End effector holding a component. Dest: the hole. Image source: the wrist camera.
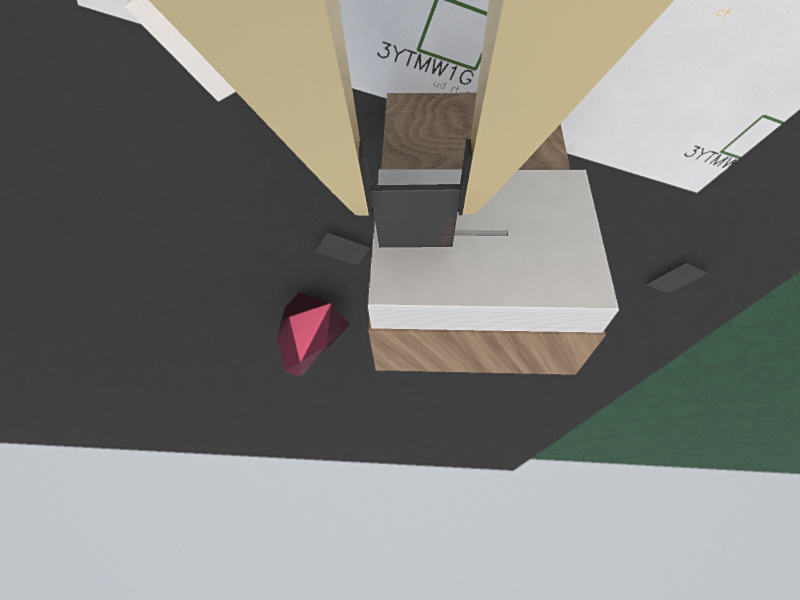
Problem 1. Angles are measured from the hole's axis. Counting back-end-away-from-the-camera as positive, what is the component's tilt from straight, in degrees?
-10 degrees
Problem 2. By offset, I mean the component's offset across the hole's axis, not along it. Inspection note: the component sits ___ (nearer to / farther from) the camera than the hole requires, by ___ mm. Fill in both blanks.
Nearer to, 7.0 mm
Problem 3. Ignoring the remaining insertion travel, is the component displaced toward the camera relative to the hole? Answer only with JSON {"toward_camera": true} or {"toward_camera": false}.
{"toward_camera": true}
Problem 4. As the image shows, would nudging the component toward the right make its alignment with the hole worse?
No
